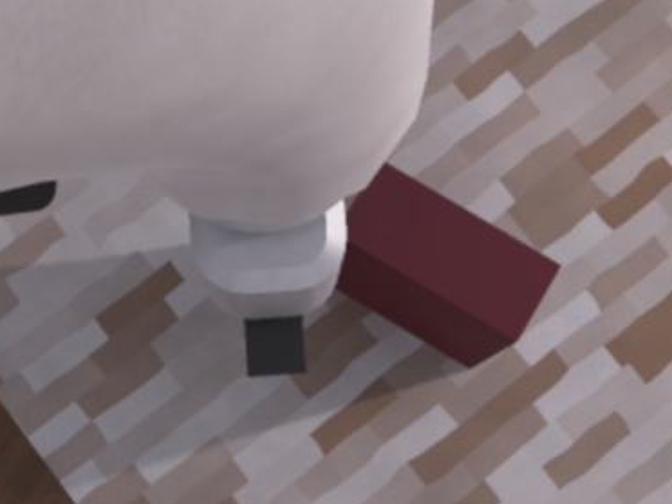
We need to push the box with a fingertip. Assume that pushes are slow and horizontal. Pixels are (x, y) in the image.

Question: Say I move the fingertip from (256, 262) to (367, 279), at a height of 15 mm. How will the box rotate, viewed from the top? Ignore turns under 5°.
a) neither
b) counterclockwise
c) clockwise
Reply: a

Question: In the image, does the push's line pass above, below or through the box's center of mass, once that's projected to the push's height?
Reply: Through it

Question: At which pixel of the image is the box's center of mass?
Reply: (429, 274)

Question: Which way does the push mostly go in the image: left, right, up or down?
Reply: right
